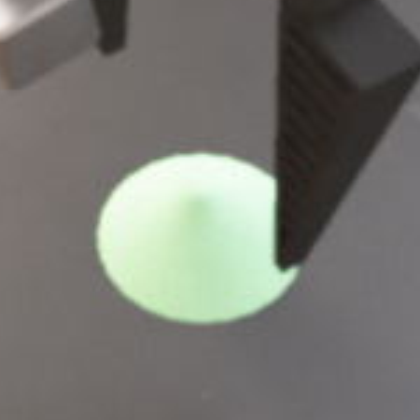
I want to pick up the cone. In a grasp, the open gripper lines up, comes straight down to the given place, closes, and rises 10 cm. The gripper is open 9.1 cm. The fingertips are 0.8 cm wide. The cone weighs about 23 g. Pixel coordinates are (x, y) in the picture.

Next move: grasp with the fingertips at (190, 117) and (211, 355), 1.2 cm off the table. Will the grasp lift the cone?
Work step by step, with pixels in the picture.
Way in: clear.
The fingers overlap it by 1.0 cm from their tips.
They meet a corner or a slope.
That's too steep for friction to hold.
Answer: No
